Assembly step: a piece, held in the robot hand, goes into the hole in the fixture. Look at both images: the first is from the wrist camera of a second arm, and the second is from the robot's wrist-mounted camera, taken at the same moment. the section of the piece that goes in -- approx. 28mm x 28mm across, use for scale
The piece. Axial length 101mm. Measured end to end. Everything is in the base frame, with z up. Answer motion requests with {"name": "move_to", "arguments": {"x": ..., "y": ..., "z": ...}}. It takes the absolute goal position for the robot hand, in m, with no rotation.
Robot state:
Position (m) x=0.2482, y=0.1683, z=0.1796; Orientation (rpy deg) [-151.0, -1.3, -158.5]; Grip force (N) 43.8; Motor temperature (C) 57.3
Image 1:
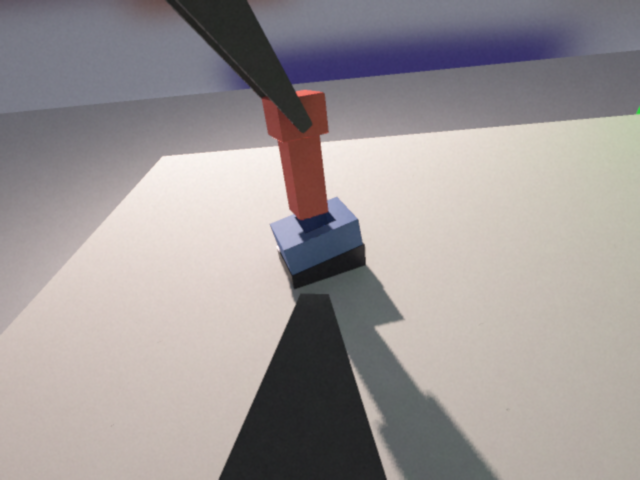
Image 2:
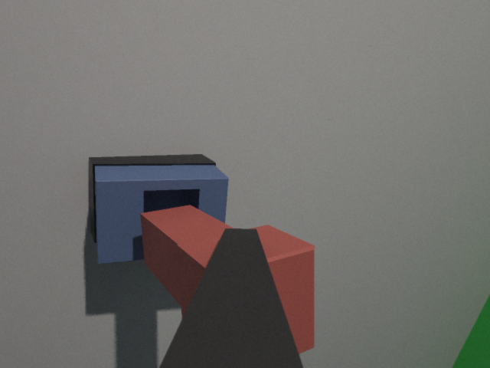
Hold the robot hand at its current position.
{"name": "move_to", "arguments": {"x": 0.2482, "y": 0.1683, "z": 0.1796}}

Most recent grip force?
43.8 N
